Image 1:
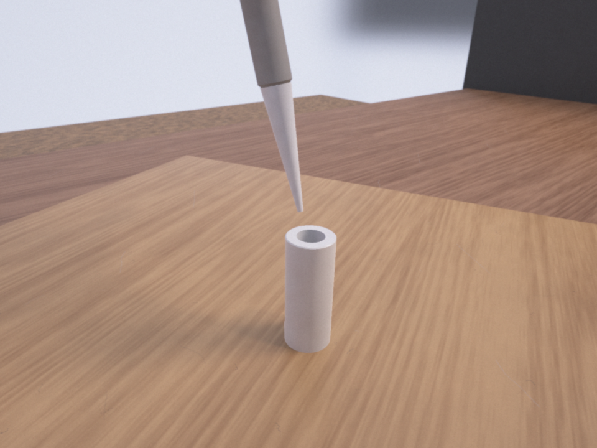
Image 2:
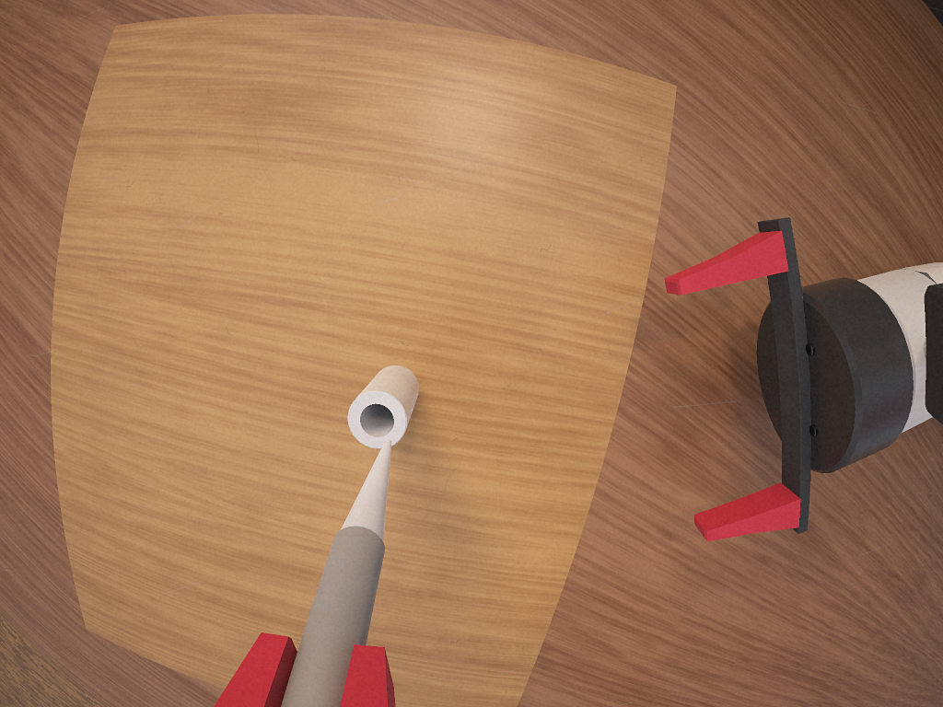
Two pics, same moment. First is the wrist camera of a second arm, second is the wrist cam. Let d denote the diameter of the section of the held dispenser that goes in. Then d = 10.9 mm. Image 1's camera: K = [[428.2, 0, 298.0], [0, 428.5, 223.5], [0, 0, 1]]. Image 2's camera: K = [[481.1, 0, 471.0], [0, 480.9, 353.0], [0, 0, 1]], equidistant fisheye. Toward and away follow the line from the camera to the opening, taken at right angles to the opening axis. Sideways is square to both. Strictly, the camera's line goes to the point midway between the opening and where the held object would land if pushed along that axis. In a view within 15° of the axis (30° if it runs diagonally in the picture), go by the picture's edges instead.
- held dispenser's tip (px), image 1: (300, 211)
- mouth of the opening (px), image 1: (310, 236)
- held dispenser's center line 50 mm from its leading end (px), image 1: (273, 73)
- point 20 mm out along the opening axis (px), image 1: (312, 189)
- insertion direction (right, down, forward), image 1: [-0.02, 0.91, 0.42]
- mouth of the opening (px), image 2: (376, 420)
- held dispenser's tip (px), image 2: (388, 442)
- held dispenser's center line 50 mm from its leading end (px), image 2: (357, 553)
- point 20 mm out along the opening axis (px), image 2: (366, 439)
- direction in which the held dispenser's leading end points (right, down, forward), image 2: [0.00, -0.36, 0.93]
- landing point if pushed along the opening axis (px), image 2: (393, 429)
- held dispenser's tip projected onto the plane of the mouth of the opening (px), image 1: (299, 241)

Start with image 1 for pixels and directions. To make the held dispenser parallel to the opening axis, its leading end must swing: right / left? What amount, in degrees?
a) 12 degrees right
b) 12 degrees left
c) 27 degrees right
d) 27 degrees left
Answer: b

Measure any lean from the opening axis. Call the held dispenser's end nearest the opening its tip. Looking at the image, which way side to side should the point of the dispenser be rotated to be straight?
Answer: Left

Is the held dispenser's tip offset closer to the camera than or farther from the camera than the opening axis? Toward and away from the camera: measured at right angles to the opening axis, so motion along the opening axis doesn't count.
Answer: closer

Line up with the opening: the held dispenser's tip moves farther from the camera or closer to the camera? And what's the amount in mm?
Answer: farther, 4.9 mm

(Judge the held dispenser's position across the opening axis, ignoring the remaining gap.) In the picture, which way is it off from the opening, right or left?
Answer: left

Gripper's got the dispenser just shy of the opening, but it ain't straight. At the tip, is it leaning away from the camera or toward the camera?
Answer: Toward
